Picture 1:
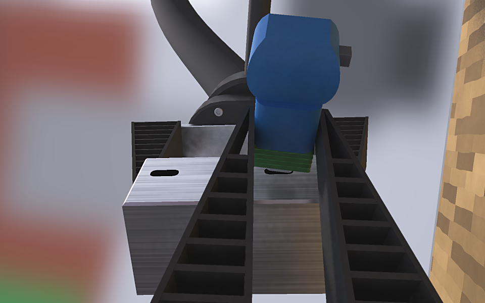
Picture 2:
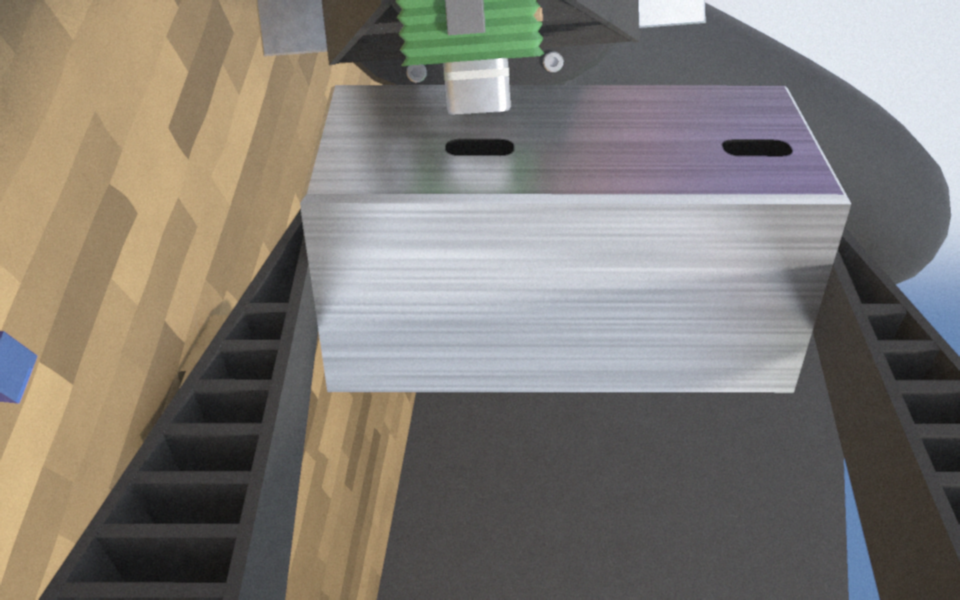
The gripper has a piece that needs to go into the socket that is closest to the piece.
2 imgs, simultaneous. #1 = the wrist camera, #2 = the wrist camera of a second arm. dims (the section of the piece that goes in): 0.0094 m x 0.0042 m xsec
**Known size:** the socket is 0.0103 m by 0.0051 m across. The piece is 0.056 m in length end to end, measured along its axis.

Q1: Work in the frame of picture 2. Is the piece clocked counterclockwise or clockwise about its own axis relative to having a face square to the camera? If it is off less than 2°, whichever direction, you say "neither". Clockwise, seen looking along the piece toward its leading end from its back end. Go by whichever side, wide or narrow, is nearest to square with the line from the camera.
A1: Clockwise
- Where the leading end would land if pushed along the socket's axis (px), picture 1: [279, 176]

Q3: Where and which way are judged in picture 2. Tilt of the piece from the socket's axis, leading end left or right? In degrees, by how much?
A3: 4° right

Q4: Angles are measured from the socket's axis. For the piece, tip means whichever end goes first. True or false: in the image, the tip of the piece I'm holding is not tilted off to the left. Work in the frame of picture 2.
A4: True
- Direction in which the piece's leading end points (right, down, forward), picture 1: [-0.03, 0.66, 0.75]
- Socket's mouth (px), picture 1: [278, 170]
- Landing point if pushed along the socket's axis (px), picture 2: [479, 133]
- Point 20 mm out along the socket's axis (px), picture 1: [278, 118]
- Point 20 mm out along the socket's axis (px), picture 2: [479, 17]

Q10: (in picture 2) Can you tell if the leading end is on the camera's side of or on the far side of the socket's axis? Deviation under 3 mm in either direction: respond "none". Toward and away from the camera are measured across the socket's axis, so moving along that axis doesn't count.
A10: Far side

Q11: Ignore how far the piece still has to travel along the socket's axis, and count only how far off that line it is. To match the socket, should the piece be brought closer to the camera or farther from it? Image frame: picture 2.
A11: Closer

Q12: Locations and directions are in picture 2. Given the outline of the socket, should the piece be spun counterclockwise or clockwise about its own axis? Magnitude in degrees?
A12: 5° counterclockwise
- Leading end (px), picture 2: [479, 111]
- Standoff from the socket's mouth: 3.6 mm

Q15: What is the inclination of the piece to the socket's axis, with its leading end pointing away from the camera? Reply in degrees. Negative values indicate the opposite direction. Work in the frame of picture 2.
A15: -24
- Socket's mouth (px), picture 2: [479, 147]

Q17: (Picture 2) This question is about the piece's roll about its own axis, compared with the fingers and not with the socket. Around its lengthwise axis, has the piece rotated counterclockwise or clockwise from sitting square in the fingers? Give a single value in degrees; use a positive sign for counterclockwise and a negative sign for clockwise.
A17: -5
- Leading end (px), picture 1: [279, 167]
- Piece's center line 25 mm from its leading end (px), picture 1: [286, 115]
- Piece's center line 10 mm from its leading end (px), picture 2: [474, 42]

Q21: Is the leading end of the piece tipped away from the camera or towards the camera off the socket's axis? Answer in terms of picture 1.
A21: Away

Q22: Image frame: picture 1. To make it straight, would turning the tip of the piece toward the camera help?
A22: Yes
